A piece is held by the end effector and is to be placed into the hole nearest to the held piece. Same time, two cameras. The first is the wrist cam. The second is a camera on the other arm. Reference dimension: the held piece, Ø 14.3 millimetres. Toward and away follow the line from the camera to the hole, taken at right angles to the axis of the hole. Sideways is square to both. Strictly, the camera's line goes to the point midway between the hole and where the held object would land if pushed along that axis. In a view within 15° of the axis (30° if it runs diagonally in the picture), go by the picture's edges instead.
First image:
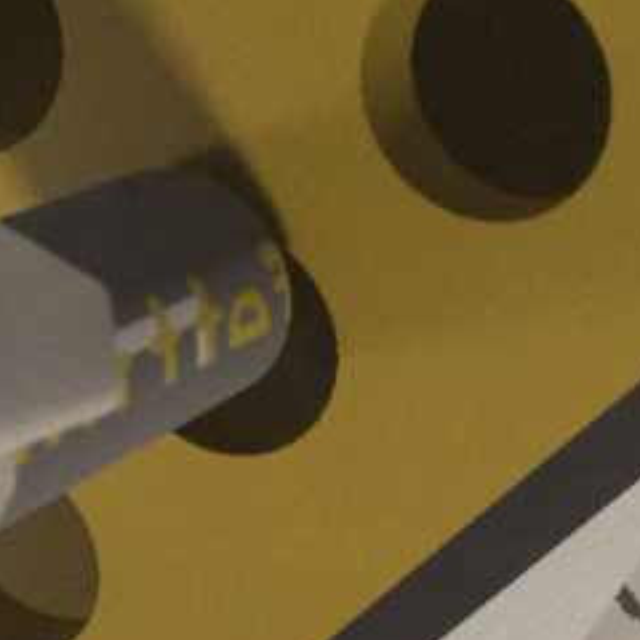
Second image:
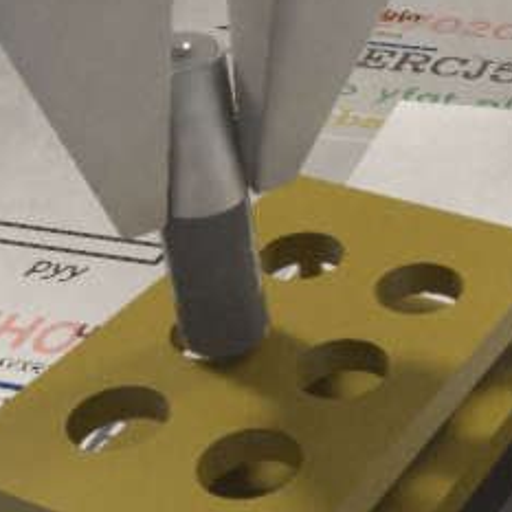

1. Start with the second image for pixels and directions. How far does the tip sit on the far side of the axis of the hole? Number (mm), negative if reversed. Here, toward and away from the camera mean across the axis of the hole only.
-3.7
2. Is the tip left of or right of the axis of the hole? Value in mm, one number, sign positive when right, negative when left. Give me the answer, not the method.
1.4
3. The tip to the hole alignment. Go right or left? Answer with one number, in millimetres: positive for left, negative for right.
1.4
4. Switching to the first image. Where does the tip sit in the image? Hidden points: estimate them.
(183, 284)
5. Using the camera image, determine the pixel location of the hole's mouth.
(222, 338)
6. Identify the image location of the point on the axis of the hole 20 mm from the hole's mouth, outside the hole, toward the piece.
(17, 444)
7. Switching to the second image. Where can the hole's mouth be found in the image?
(216, 330)
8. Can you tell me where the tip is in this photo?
(226, 332)
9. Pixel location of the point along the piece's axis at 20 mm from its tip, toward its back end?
(206, 228)
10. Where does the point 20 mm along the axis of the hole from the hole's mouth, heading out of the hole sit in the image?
(197, 227)
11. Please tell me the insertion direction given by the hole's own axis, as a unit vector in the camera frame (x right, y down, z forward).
[0.01, 0.83, 0.56]
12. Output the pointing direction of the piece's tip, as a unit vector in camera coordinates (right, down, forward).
[0.01, 0.83, 0.56]
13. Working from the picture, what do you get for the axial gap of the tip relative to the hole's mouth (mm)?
1.8
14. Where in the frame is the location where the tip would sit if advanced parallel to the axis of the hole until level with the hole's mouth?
(228, 341)
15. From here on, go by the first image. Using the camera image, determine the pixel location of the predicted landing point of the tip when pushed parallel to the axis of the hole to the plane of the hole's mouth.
(200, 276)
